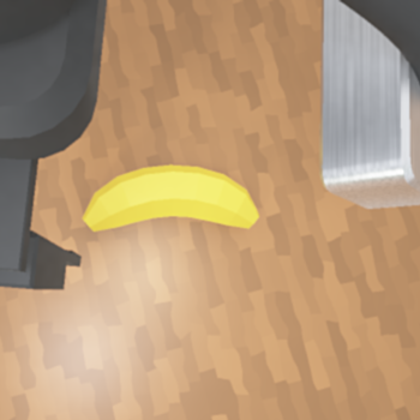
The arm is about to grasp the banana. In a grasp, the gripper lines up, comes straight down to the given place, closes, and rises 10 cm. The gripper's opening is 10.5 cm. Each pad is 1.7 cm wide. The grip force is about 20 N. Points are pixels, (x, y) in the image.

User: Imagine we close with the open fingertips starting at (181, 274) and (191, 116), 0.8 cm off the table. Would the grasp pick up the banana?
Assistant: Yes
